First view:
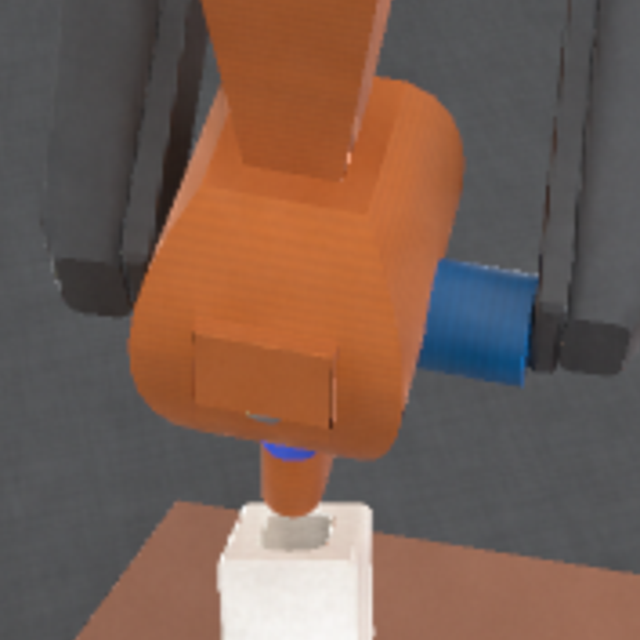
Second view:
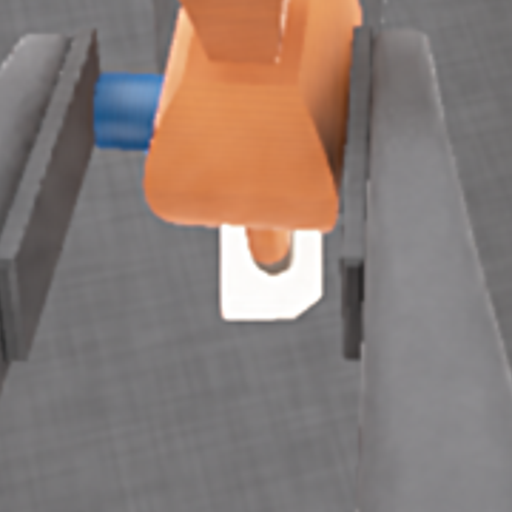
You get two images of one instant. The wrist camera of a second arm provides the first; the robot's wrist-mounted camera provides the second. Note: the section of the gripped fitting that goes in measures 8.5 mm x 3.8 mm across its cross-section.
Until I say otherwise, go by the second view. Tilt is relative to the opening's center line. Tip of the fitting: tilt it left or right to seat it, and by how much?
Left by 6°

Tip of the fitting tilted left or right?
Right

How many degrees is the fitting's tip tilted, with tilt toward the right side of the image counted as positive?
6°

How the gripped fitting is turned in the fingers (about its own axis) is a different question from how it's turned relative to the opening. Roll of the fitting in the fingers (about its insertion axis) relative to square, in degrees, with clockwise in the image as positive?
5°

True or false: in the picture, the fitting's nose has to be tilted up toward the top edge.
True

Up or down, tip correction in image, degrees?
Up 31°

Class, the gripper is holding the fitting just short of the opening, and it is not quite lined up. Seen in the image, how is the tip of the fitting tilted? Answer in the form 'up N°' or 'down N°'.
down 31°

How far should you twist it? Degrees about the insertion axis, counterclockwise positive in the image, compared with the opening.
+7

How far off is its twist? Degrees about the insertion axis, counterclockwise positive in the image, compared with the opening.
-7

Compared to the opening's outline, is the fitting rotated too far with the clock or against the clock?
with
